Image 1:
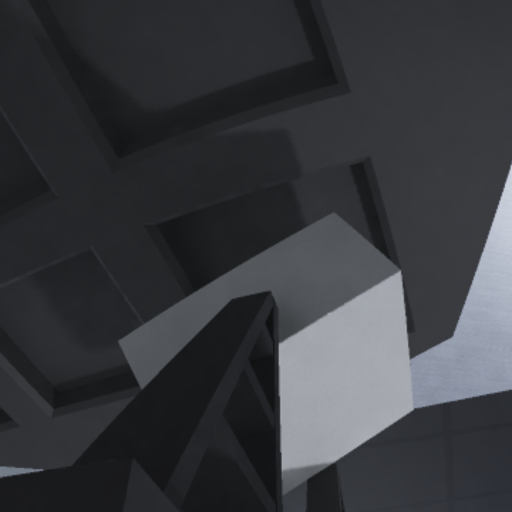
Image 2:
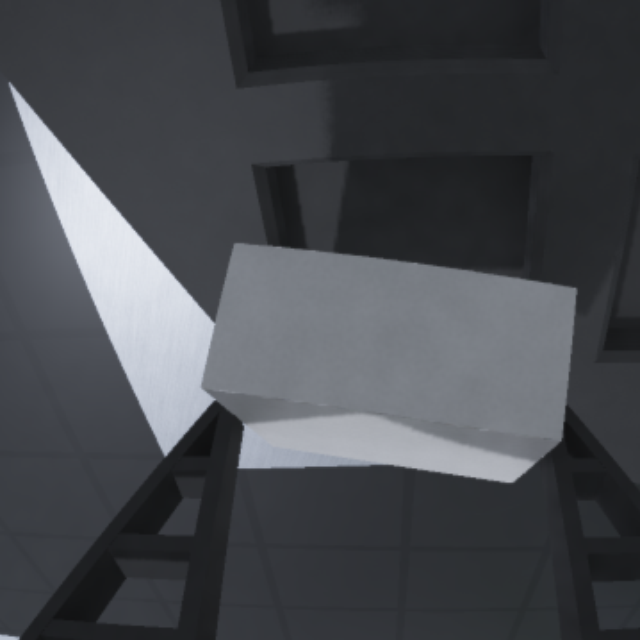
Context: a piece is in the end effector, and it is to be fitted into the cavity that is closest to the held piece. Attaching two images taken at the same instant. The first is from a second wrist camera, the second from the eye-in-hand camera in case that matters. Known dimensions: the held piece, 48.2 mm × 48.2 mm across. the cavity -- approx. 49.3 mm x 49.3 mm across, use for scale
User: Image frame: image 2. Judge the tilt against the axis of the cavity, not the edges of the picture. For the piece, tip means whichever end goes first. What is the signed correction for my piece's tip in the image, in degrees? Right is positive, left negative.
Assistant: -9°
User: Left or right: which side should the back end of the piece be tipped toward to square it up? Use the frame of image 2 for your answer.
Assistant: Right
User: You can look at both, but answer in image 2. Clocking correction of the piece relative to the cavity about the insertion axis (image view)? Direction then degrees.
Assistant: CCW 4 deg
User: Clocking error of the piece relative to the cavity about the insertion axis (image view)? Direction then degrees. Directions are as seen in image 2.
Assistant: CW 4 deg
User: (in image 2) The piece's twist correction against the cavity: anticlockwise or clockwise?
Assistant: The twist correction is anticlockwise.
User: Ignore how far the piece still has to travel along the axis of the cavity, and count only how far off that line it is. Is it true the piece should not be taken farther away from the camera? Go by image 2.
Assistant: No
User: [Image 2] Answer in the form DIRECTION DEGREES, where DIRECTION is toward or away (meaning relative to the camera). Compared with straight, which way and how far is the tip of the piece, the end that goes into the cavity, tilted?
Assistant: toward 29
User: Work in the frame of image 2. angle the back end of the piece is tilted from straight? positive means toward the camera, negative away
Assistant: -29°
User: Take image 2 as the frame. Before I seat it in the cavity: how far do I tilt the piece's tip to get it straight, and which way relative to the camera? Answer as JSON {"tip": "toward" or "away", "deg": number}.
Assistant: {"tip": "away", "deg": 29}
